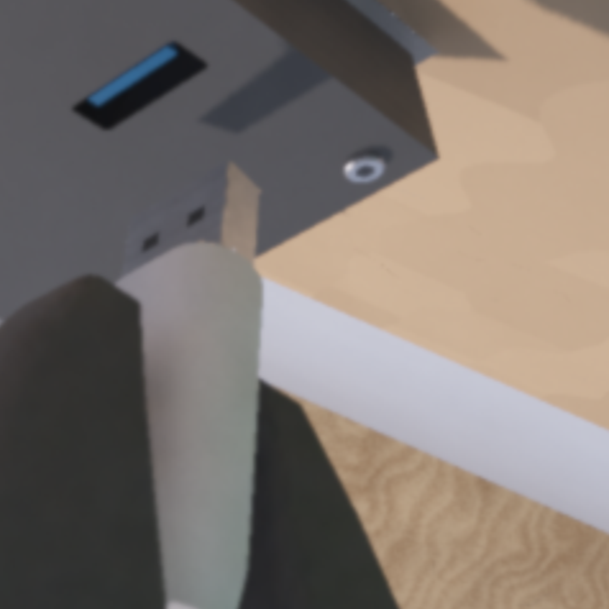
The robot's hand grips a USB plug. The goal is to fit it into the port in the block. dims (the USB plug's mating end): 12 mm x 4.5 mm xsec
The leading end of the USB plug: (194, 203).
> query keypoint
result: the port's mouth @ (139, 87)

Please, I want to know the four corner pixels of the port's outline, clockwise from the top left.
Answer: (68, 108), (173, 38), (211, 65), (106, 132)

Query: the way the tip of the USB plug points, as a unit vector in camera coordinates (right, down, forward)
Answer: [0.14, -0.66, 0.73]

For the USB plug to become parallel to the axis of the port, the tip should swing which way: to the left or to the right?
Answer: Left

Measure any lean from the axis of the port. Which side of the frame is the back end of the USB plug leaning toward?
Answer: Left

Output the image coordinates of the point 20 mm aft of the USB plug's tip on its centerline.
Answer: (175, 360)

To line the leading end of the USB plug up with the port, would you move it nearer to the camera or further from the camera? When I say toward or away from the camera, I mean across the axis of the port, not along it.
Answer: Nearer

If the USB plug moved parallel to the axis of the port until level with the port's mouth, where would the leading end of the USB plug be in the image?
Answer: (184, 134)

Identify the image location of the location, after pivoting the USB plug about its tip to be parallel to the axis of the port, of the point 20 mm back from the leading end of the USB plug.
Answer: (222, 393)

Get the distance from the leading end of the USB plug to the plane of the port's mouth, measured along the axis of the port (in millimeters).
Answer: 8.1

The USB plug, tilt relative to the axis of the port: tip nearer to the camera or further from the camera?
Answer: Further

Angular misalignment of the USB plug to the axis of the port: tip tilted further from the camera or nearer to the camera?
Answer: Further
